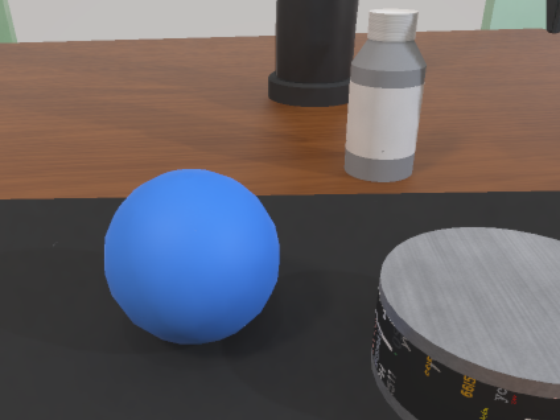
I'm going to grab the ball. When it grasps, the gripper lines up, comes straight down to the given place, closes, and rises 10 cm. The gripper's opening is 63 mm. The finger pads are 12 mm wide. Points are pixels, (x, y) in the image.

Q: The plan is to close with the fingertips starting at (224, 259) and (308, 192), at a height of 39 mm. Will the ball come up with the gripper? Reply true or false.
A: false
